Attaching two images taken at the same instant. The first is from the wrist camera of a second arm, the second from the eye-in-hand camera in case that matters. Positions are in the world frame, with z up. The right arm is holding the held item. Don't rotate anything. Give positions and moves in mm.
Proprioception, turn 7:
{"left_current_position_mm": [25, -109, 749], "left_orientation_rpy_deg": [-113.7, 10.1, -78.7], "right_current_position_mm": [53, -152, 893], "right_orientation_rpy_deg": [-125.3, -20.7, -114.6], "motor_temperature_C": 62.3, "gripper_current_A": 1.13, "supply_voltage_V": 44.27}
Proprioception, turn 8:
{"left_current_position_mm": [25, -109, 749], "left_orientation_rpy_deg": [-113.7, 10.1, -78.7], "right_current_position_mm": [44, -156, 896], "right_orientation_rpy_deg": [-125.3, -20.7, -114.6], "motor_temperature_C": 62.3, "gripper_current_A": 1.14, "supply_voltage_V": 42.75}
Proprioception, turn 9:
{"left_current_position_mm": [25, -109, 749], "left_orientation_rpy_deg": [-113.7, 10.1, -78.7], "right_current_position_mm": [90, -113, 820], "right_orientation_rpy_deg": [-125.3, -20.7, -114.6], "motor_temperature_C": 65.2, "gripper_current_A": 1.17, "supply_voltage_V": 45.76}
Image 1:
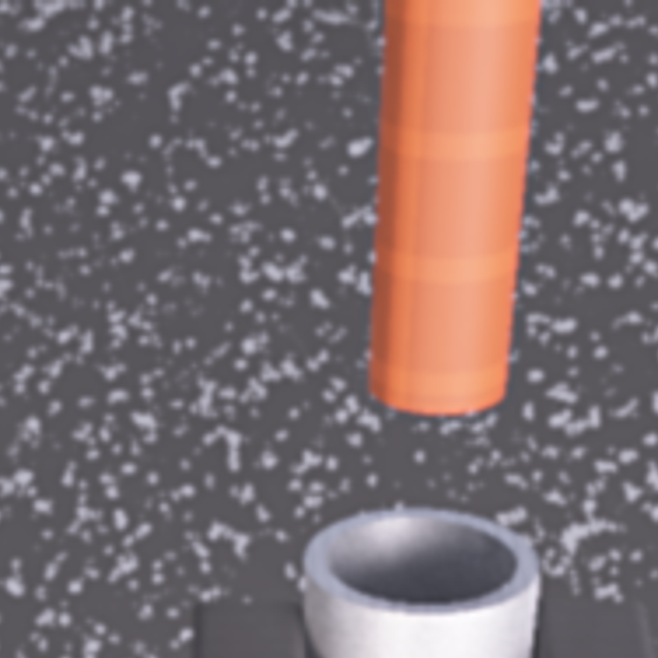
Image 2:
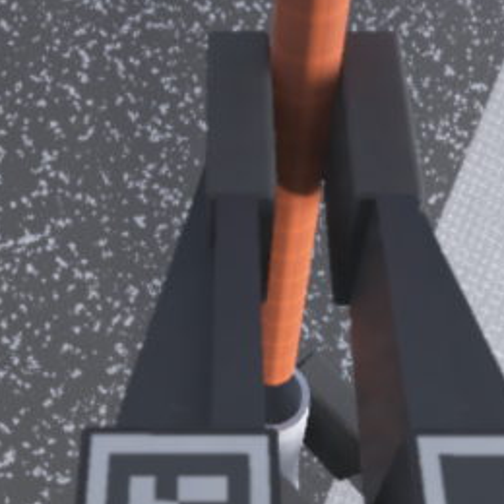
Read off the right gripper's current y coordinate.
-113 mm
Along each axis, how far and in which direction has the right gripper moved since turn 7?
[37, 39, -73]
